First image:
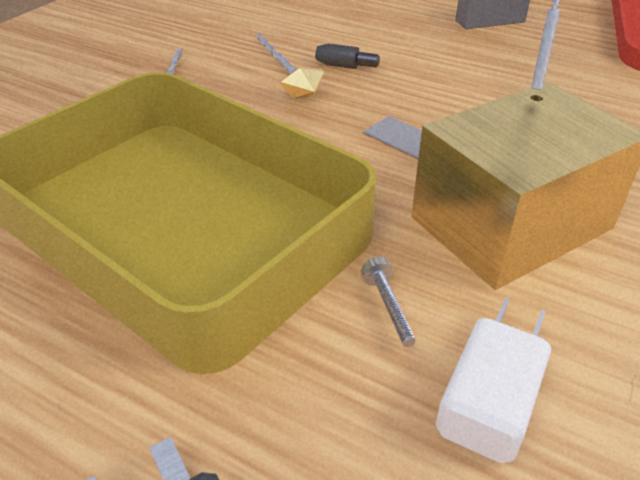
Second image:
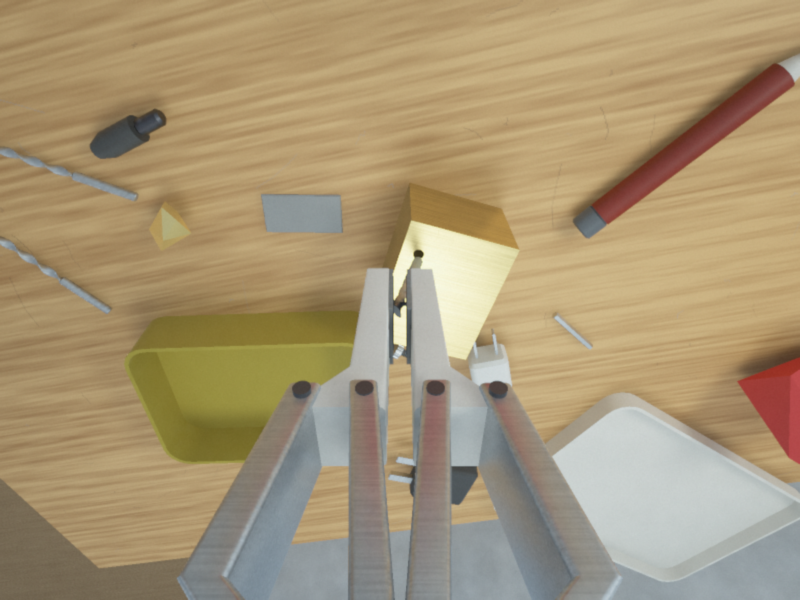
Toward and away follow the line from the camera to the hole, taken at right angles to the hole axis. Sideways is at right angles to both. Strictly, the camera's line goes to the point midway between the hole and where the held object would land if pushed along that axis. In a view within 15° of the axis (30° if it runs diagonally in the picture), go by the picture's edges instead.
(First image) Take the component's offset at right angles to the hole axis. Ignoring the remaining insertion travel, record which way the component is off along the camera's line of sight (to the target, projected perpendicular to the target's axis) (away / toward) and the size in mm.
Toward, 1.0 mm
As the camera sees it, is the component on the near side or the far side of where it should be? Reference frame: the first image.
the near side
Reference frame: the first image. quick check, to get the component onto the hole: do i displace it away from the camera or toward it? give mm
away from the camera, 1.0 mm
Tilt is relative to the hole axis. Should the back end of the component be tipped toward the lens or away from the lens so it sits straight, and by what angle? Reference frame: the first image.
Toward the lens, 18°
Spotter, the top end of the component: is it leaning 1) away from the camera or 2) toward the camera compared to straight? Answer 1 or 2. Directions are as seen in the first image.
1
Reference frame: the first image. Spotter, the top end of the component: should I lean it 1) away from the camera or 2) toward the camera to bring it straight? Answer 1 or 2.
2
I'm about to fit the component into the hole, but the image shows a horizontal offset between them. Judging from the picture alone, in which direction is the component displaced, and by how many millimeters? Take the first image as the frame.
Left, 0.9 mm.
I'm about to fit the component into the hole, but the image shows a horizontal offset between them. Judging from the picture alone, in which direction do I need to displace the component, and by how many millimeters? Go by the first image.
Right, 0.9 mm.
